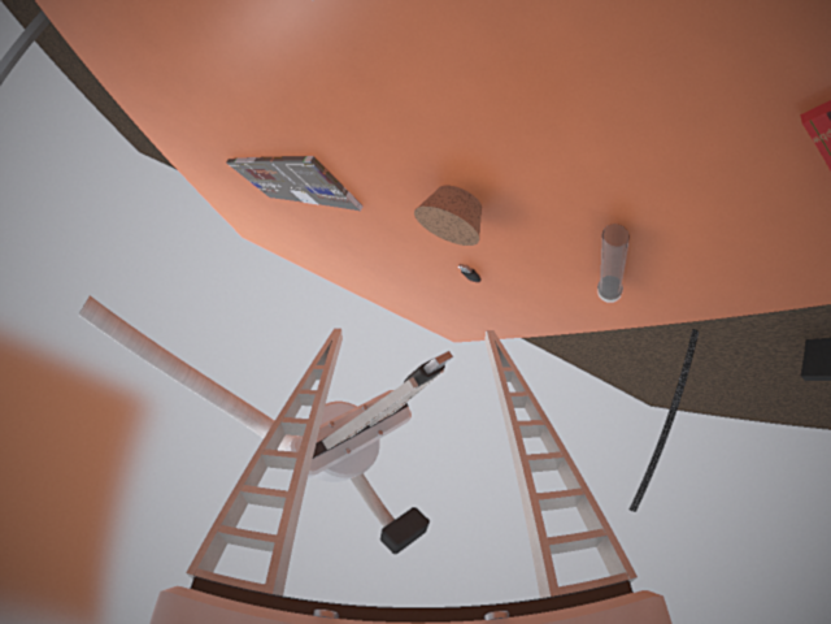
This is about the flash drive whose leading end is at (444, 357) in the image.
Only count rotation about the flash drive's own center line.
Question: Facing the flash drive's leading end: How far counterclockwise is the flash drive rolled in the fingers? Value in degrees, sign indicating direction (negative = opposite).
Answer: 0
